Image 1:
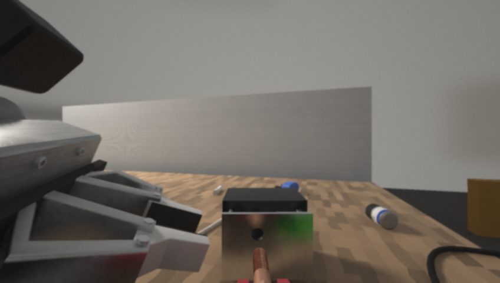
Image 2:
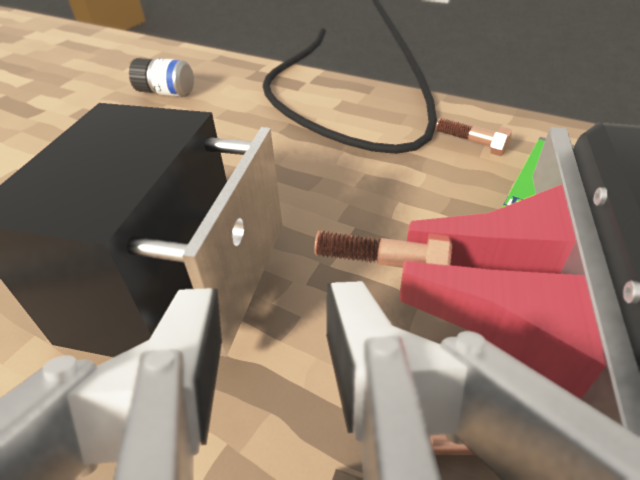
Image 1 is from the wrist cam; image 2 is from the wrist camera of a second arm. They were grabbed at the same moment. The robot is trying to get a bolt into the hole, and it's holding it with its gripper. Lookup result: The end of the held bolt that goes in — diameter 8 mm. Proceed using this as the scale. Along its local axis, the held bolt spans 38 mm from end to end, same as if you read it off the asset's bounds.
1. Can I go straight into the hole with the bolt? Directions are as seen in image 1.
Yes. It's lined up and straight, so guide it straight in.
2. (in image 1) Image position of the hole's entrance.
(257, 234)
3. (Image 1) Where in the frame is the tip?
(259, 254)
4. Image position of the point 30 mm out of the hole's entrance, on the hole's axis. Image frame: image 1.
(260, 259)
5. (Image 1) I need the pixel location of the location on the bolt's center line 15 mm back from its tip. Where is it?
(261, 271)
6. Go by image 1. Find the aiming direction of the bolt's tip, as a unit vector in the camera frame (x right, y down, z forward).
[-0.01, 0.00, 1.00]
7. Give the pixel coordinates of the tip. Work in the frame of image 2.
(317, 242)
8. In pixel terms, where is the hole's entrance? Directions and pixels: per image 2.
(238, 232)
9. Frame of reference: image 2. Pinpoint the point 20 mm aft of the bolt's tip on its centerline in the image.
(384, 251)
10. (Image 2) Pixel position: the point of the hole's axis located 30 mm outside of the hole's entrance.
(333, 245)
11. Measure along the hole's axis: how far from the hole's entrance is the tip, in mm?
25.1 mm
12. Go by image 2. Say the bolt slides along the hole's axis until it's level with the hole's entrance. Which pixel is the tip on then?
(238, 231)
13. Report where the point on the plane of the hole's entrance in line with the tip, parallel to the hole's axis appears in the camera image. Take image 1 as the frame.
(257, 234)
